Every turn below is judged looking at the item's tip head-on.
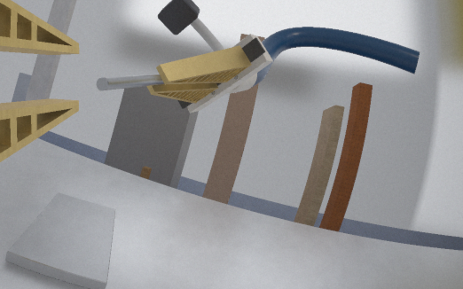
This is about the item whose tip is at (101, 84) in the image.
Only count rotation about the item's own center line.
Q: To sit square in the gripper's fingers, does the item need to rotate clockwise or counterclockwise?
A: counterclockwise
